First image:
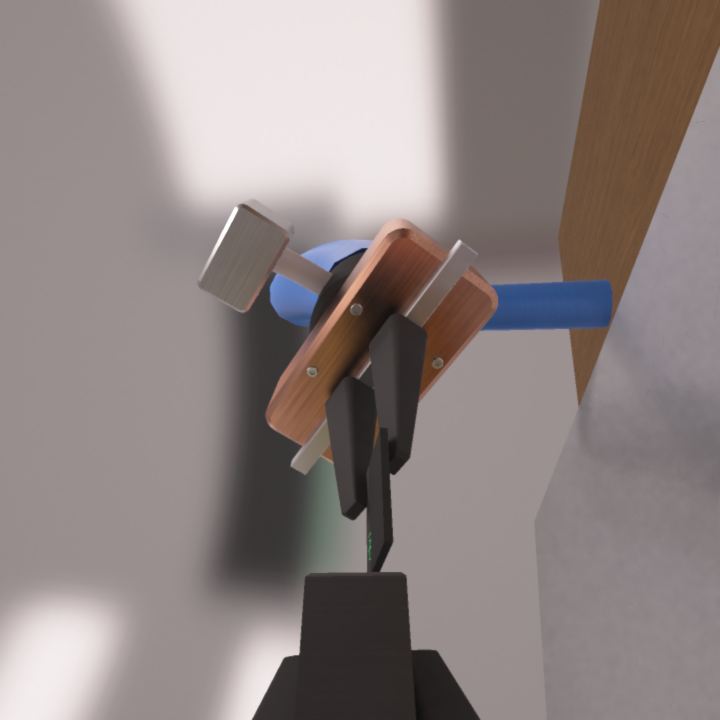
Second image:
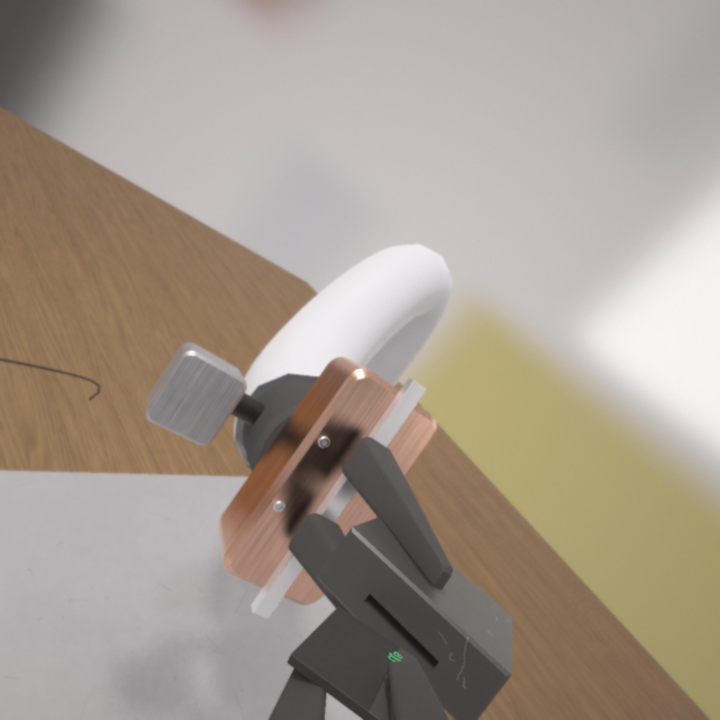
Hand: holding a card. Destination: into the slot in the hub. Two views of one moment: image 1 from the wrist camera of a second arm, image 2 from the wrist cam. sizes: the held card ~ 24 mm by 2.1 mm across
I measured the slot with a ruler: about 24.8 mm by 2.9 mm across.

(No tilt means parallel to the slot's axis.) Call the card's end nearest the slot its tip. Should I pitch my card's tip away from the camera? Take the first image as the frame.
Yes.
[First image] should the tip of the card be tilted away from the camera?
yes
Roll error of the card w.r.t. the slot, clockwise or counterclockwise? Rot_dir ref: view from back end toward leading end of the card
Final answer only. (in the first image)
Counterclockwise
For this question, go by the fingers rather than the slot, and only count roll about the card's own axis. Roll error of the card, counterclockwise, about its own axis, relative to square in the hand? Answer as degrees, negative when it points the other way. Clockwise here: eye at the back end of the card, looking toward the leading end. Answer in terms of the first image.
-27.4
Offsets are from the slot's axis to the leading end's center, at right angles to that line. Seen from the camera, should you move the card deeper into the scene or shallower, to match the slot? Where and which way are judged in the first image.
Deeper
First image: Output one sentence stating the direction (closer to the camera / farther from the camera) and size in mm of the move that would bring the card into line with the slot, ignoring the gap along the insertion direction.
Move it 4 mm farther from the camera.
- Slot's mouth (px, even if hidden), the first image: [372, 612]
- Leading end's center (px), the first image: [379, 564]
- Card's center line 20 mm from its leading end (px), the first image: [377, 489]
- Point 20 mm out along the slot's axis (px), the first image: [371, 528]
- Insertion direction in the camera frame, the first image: [-0.01, 0.74, -0.67]
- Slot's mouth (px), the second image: [400, 630]
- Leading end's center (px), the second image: [375, 635]
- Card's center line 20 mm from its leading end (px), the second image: [354, 668]
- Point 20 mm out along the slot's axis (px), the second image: [381, 657]
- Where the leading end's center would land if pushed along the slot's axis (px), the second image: [384, 624]
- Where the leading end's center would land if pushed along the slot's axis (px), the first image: [380, 606]
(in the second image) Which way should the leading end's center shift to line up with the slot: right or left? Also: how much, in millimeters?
4 mm right
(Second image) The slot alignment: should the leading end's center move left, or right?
Right
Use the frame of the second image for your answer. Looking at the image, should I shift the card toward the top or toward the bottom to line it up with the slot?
Shift it toward the bottom of the image.
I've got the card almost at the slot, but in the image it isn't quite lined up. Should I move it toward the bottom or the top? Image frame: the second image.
bottom
